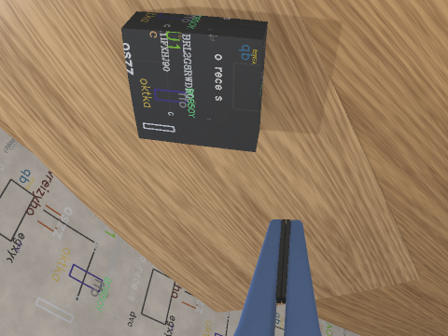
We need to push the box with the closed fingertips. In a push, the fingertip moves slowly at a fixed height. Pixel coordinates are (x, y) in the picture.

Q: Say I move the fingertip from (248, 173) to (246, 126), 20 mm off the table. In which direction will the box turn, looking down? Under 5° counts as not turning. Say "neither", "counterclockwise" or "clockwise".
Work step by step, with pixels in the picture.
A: In the picture, it goes mostly up.
The center of mass is at (196, 83). Projected to the push's height, it's at (193, 90).
The push's line passes right of the center of mass.
Pushing up, right of the center of mass, turns it counterclockwise.
Answer: counterclockwise
